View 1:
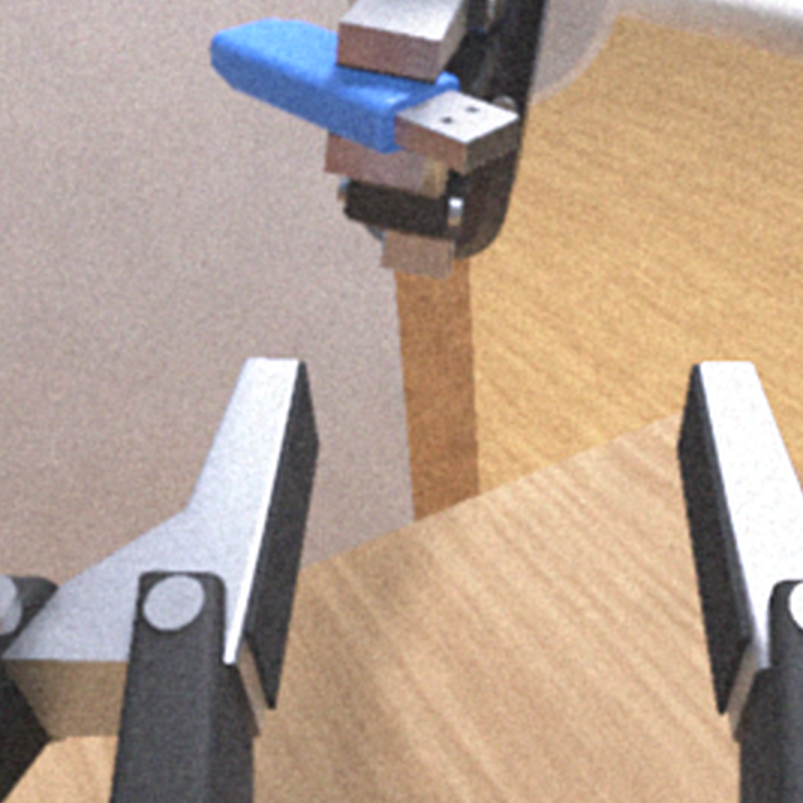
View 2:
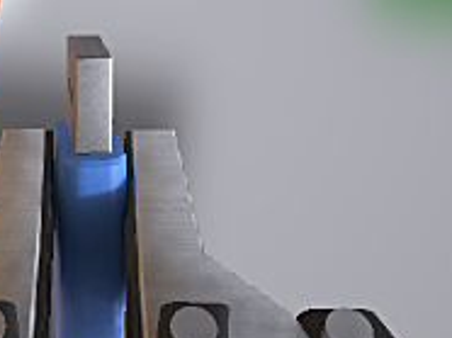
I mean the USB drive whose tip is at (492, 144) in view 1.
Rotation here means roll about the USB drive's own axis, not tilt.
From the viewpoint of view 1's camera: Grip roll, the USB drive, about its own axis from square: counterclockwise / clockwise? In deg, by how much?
counterclockwise, 6.6 deg
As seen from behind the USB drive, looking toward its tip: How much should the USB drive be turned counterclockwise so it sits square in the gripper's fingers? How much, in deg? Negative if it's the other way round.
6.6
